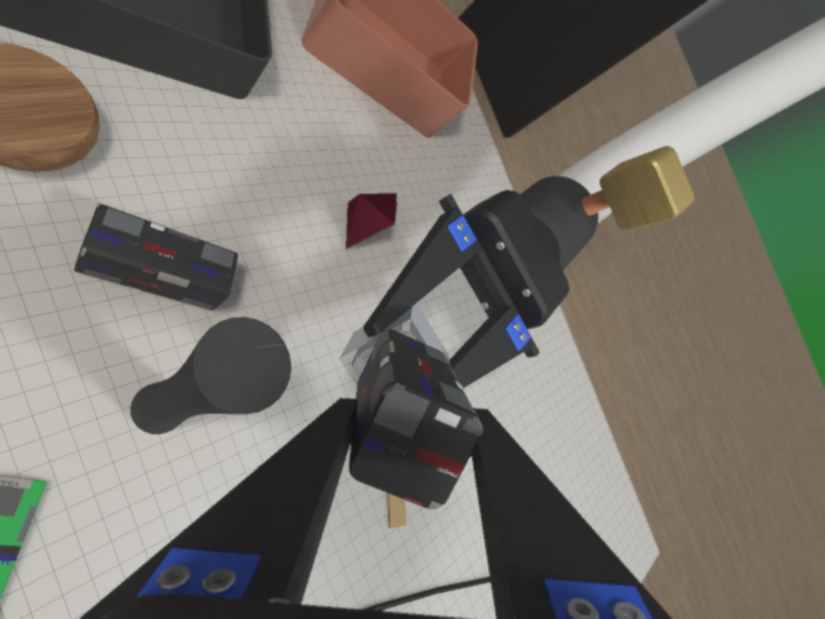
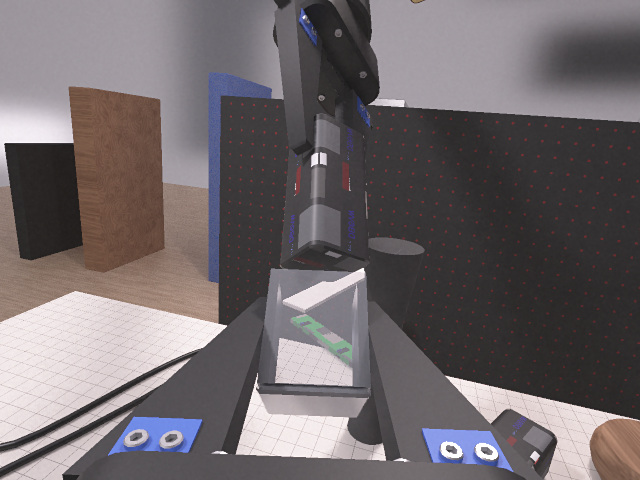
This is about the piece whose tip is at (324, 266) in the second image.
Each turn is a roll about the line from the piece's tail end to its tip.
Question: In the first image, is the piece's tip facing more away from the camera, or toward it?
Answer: Away

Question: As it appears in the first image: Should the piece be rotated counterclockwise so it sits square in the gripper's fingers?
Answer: Yes
